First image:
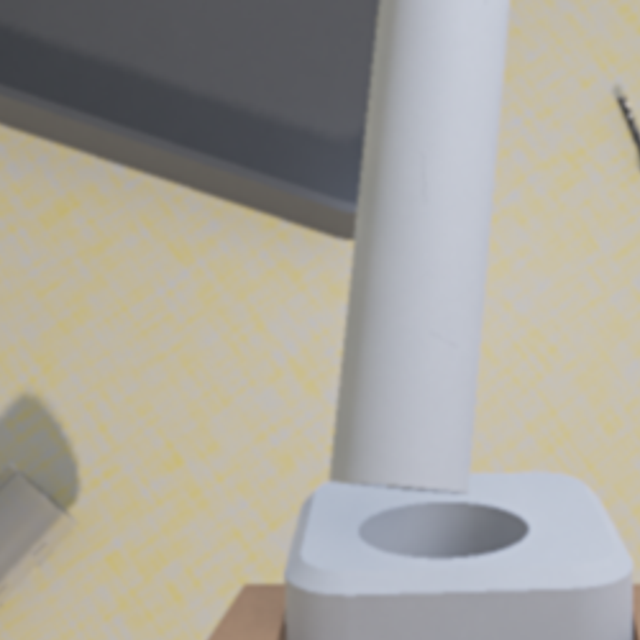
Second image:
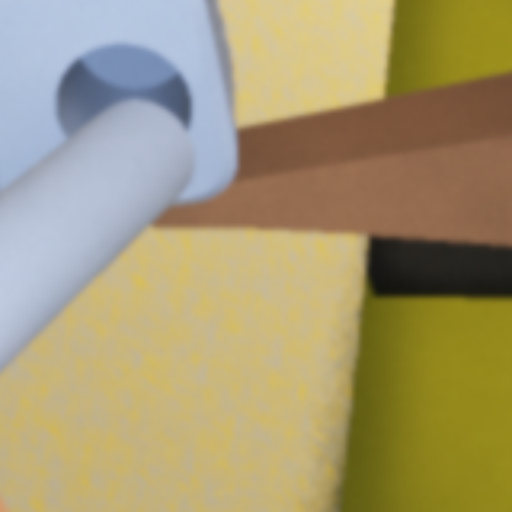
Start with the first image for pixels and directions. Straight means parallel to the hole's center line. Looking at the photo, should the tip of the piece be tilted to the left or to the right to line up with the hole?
To the right.
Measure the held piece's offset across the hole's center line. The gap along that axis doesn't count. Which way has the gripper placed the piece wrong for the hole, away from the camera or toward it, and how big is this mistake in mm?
Toward the camera, 1.7 mm.
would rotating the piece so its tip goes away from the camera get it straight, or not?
yes
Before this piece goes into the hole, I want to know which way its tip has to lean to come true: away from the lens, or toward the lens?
Away from the lens
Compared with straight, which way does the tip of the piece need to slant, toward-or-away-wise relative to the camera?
Away from the camera
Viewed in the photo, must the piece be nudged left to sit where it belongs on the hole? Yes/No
No
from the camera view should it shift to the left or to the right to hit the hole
to the right
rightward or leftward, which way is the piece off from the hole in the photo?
leftward
